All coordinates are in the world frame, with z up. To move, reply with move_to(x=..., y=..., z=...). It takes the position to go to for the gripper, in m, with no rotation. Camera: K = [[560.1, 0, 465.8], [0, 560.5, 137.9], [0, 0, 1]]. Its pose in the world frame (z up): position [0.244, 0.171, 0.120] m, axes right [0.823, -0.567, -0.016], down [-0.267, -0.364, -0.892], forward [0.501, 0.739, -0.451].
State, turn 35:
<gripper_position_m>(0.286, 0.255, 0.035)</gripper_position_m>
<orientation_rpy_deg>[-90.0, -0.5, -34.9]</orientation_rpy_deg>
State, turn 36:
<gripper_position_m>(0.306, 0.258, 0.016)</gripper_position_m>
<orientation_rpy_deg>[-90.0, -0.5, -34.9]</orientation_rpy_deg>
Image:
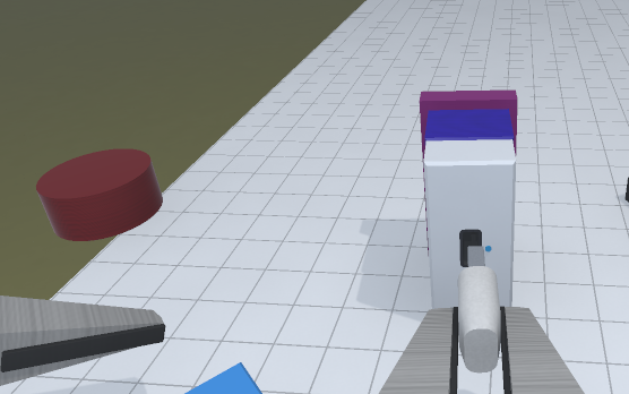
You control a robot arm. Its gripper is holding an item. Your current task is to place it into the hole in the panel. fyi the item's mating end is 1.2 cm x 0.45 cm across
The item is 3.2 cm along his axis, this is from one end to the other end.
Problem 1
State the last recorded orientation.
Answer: [-90.0, -0.5, -34.9]
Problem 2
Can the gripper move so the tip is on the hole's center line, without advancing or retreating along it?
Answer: move_to(x=0.305, y=0.259, z=0.012)
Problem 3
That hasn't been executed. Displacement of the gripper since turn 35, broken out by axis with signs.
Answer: (0.020, 0.003, -0.019)
